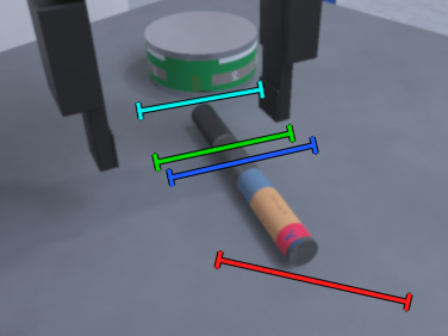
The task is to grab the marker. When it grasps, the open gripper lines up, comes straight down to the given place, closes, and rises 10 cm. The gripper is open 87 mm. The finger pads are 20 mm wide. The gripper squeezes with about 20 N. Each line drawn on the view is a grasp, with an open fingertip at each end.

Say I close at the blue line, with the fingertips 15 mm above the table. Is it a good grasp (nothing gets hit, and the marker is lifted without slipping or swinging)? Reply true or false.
false
